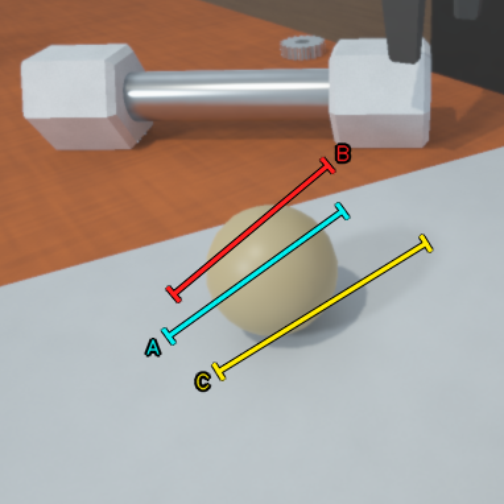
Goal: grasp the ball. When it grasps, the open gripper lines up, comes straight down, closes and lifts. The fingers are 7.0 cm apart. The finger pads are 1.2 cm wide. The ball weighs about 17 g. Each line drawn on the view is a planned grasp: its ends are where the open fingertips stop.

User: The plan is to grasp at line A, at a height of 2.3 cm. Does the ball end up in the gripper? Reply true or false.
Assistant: true
